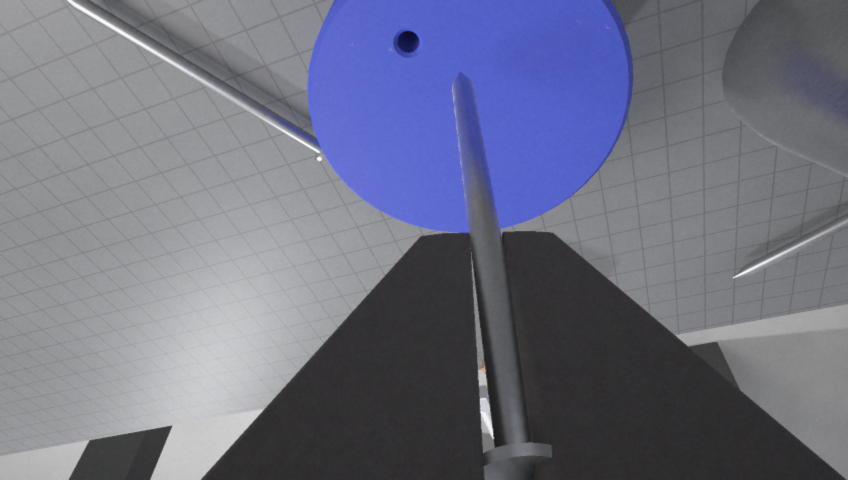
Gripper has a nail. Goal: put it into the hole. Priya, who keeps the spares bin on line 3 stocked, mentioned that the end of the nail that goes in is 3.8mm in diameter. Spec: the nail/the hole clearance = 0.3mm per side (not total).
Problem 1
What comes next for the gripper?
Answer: Tilt the nail's tail end 2.4 degrees left, pivoting on its tip. Shift the nail 10.1 mm left and 2.5 mm towards the camera. Then slide it straight in.
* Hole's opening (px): (408,43)
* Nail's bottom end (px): (460,73)
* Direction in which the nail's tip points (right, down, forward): [-0.01, -0.66, 0.75]
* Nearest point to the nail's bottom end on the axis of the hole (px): (406,58)
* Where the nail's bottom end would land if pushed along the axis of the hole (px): (459,57)
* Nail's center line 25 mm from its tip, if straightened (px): (464,144)
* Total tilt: 2.4 degrees
